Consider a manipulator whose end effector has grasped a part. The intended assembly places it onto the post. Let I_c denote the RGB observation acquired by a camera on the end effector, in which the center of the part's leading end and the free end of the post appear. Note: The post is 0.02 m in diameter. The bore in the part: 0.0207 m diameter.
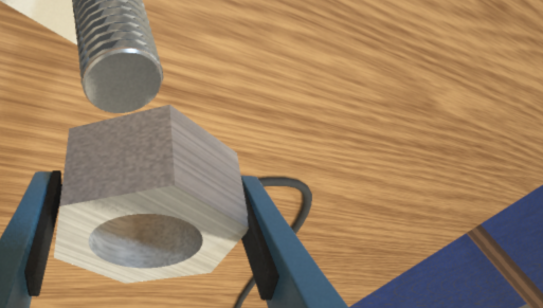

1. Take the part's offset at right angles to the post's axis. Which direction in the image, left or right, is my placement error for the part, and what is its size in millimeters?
Right, 1 mm
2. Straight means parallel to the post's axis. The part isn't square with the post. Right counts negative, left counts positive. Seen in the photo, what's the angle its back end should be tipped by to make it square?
-8°
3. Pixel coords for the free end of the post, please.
(123, 85)
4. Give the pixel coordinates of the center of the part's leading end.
(144, 170)
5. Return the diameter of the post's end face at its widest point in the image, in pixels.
76
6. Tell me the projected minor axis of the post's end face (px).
60
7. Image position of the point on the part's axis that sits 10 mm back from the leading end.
(144, 211)
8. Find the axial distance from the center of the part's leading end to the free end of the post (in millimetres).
26
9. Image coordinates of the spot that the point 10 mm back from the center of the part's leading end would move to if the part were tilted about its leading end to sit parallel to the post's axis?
(152, 211)
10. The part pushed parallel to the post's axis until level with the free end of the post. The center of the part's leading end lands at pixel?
(126, 84)
